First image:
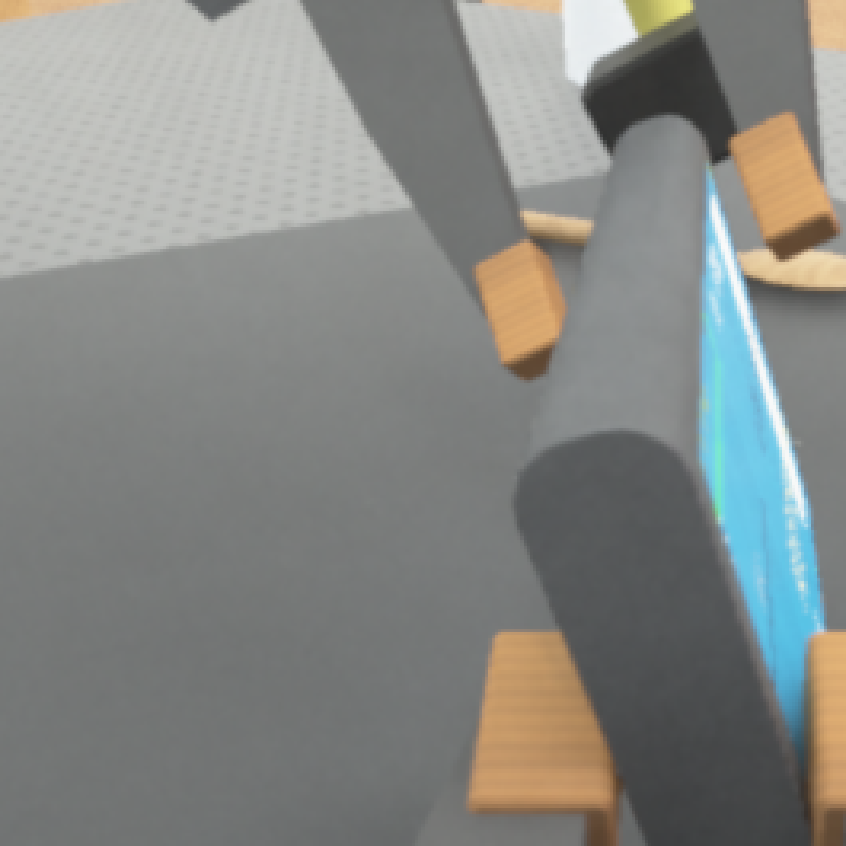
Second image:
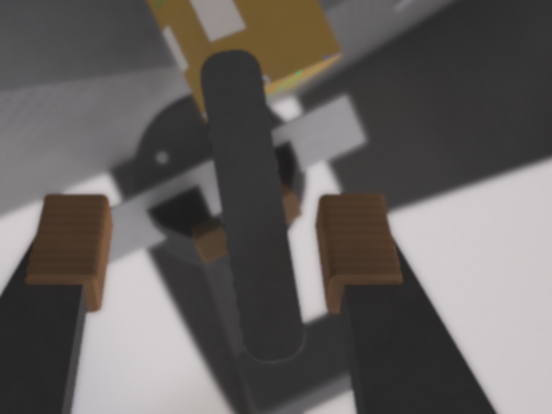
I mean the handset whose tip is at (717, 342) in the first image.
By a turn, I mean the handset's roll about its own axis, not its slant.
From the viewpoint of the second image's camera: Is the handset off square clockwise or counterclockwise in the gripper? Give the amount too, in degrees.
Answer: 17 deg clockwise
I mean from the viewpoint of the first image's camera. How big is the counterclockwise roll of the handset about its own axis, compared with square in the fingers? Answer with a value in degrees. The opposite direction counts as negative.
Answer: 17
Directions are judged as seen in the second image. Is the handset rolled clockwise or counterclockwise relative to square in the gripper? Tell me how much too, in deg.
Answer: 17 deg clockwise
